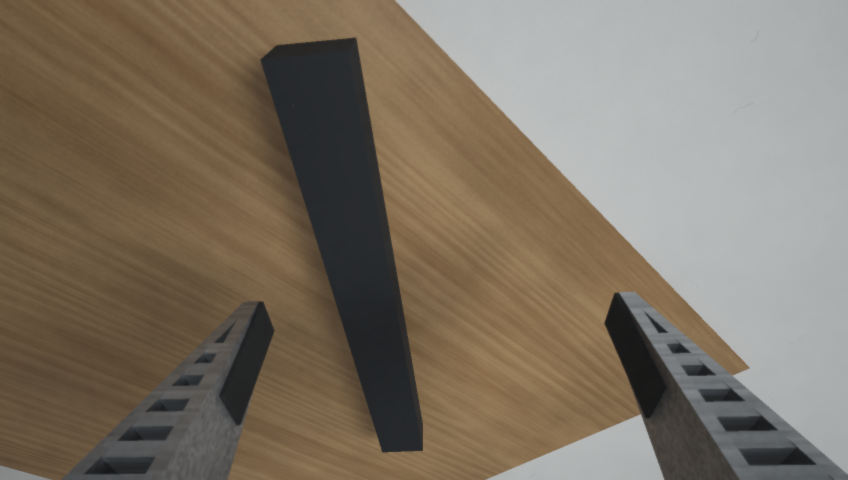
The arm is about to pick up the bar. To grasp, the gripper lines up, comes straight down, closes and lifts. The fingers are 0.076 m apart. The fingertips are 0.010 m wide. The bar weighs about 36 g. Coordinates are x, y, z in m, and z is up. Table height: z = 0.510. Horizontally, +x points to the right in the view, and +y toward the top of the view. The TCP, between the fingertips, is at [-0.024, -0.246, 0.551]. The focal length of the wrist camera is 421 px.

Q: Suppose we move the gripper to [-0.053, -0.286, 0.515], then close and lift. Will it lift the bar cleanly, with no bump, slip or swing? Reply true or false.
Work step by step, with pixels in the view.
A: Open fingertips: [241, 315] and [458, 310]
Their height above the table: 0.005 m
Way in: clear.
The fingers overlap it by 0.008 m from their tips.
Width at the pads: 0.018 m
Once gripped, the pads press on it head-on.
Weight: about 36 g
Center of mass: [373, 313], 0.001 m horizontally from the middle of where it's gripped
The pads can hold that.
Answer: true

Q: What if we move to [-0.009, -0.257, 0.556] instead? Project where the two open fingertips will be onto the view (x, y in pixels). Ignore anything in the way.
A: [334, 364] and [669, 357]

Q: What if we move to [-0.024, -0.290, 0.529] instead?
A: [317, 356] and [550, 351]

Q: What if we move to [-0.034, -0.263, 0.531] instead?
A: [265, 303] and [531, 296]

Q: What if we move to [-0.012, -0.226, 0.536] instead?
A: [319, 205] and [661, 195]
